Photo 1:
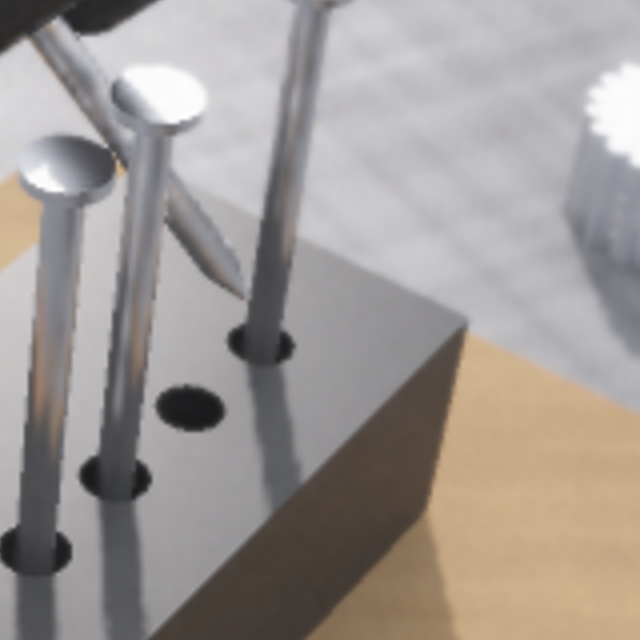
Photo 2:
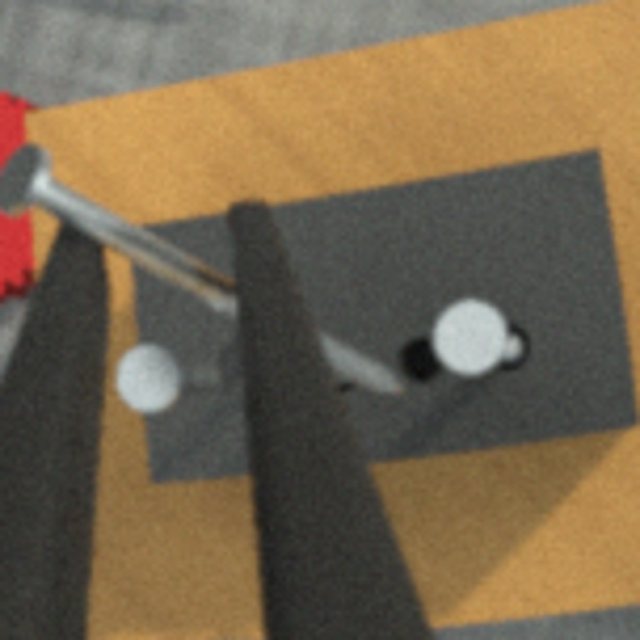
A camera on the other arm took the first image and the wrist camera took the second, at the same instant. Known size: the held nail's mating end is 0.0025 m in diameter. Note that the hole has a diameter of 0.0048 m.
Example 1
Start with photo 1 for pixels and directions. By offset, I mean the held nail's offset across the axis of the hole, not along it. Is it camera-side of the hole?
Yes.

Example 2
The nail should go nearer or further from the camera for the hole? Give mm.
Further, 1.6 mm.

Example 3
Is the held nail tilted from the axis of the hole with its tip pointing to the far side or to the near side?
Far side
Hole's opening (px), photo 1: (190, 408)
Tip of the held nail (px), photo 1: (246, 299)
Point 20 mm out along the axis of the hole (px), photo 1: (222, 165)
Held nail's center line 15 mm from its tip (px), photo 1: (134, 148)
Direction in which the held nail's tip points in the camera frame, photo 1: [0.47, 0.55, 0.69]
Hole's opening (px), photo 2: (420, 360)
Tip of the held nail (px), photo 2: (403, 391)
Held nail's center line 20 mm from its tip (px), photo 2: (257, 312)
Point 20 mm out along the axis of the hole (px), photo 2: (383, 356)
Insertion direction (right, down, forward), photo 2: [0.35, 0.26, 0.90]
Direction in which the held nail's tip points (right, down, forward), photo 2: [0.71, 0.49, 0.50]
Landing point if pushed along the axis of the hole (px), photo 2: (422, 390)
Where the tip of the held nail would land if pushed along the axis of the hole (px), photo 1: (227, 429)

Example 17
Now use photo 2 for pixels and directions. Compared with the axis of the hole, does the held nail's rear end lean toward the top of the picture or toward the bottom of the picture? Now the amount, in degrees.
Up, 20°

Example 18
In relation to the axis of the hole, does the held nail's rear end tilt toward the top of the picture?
Yes
